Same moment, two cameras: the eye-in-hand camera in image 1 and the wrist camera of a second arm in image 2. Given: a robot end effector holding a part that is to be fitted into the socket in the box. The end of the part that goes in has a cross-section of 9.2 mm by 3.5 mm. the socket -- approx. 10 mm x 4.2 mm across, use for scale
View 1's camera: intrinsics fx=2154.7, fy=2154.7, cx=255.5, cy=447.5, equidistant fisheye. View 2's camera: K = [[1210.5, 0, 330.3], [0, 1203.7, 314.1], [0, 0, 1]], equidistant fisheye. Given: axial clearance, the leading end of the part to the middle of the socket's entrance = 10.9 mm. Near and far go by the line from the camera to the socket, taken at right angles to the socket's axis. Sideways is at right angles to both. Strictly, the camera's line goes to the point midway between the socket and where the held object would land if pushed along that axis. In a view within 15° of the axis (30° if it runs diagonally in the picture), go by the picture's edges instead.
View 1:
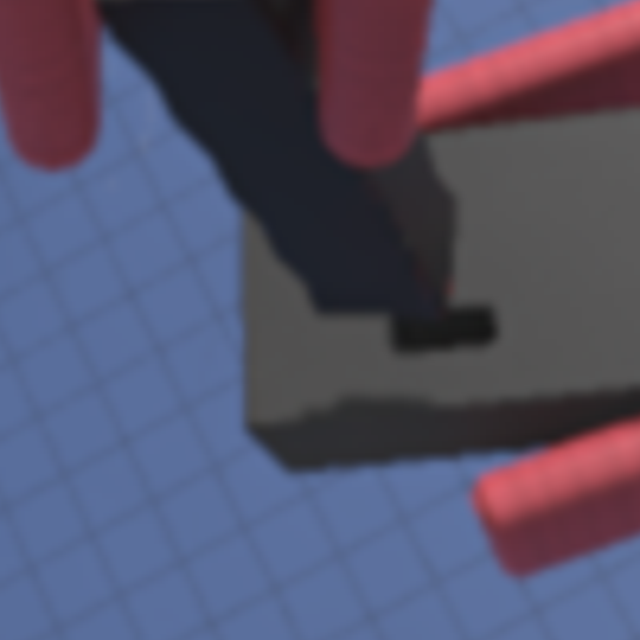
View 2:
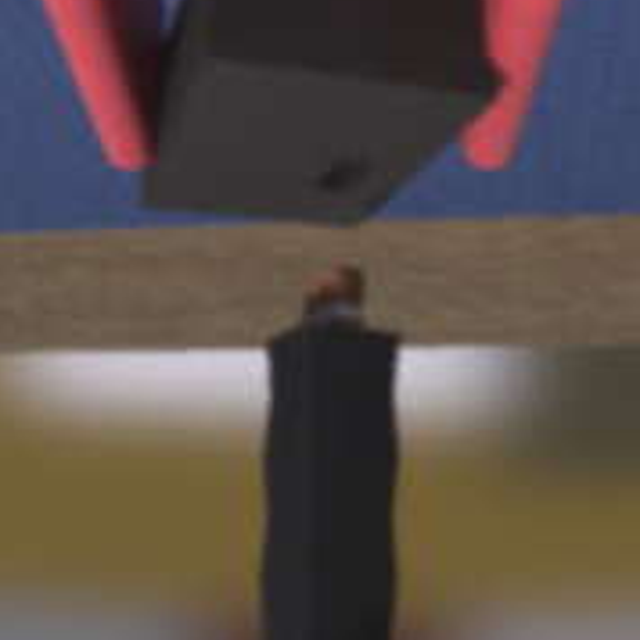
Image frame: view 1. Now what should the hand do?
Roll the part 7 degrees anticlockwise, as seen from its back end. Move the part 0.8 mm to the right and 1.2 mm nearer to the camera. Then slide it straight in.
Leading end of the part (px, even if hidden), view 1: (402, 281)
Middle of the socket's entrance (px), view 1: (442, 329)
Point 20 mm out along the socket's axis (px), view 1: (394, 248)
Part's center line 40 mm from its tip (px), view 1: (277, 78)
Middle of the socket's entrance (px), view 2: (344, 176)
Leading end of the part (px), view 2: (333, 277)
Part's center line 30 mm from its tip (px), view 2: (327, 564)
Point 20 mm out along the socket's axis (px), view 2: (341, 360)
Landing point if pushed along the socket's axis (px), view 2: (335, 179)
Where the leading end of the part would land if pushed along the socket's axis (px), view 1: (428, 323)
